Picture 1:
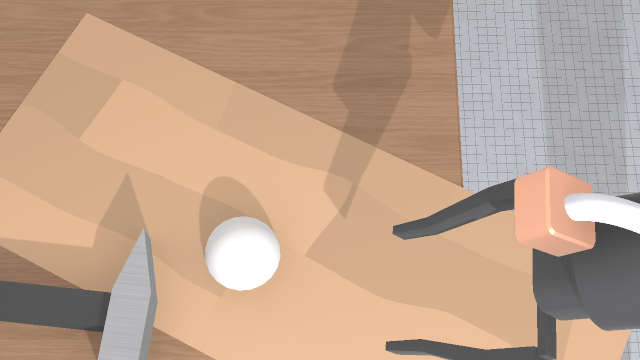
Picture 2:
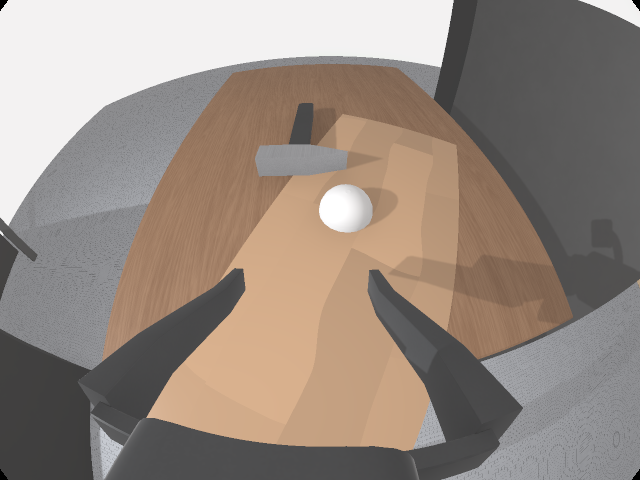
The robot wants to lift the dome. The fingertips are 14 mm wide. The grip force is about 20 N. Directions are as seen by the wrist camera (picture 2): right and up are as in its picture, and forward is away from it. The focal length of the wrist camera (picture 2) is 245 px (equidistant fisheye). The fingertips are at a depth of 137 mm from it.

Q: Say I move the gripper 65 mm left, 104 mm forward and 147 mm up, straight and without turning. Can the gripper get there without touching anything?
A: Yes.

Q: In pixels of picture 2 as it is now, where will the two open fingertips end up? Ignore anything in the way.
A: [222, 130] and [284, 124]
